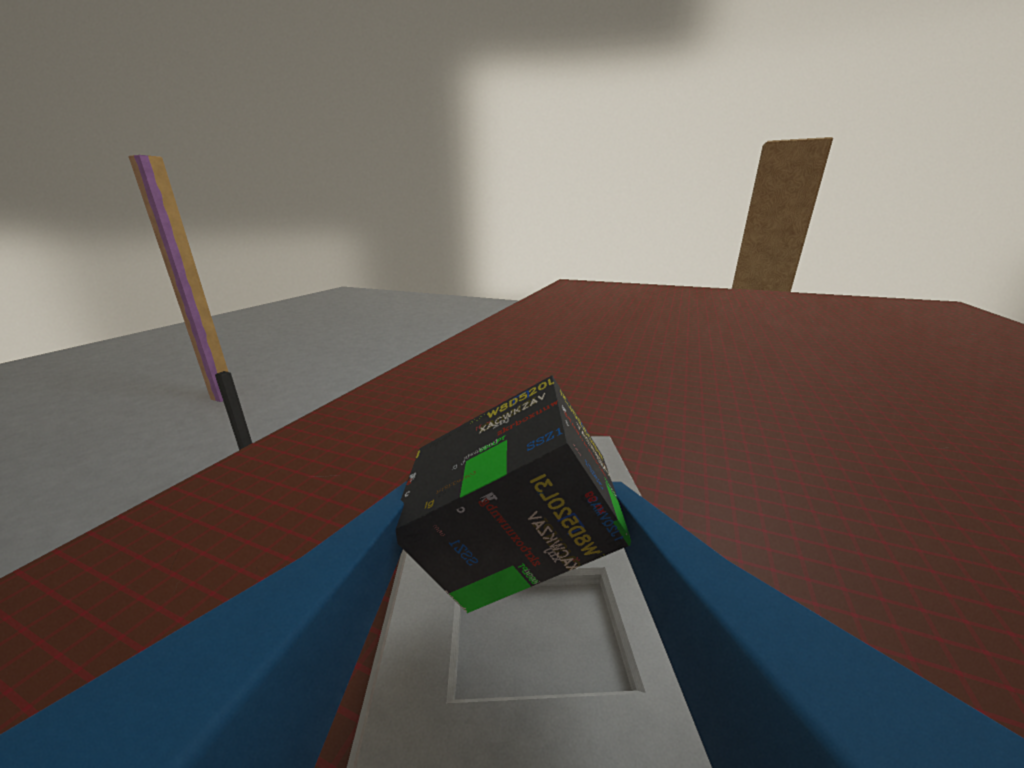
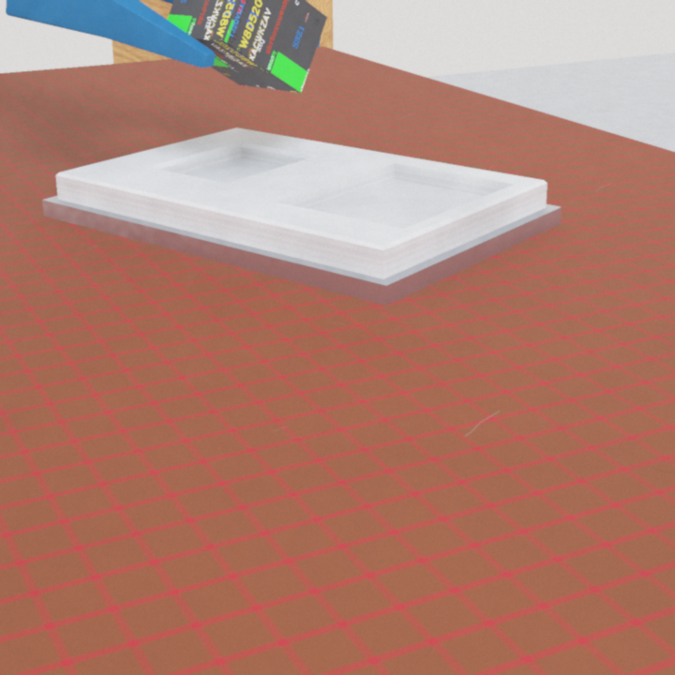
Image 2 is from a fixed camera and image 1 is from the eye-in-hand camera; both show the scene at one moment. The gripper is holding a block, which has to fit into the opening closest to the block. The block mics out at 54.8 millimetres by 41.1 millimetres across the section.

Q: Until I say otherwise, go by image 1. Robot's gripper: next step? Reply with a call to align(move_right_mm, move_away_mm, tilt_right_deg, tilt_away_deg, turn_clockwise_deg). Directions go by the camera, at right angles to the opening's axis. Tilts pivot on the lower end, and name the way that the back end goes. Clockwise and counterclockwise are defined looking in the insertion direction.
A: align(0.1, -1.6, 31, 5, -3)

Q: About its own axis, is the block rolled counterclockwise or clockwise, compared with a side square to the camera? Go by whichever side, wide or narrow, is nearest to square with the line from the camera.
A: clockwise
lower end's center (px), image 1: (541, 528)
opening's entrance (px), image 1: (538, 624)
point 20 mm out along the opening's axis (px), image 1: (539, 586)
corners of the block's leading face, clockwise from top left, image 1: (477, 517), (603, 456), (634, 544), (467, 613)
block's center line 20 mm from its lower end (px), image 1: (509, 487)
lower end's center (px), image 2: (232, 64)
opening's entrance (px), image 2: (233, 161)
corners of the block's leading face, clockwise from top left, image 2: (161, 35), (224, 41), (300, 93), (239, 85)
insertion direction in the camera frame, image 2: [0.01, 0.93, 0.37]
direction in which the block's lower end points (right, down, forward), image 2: [-0.32, 0.94, -0.06]
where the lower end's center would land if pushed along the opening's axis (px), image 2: (236, 161)
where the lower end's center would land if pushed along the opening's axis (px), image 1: (538, 620)
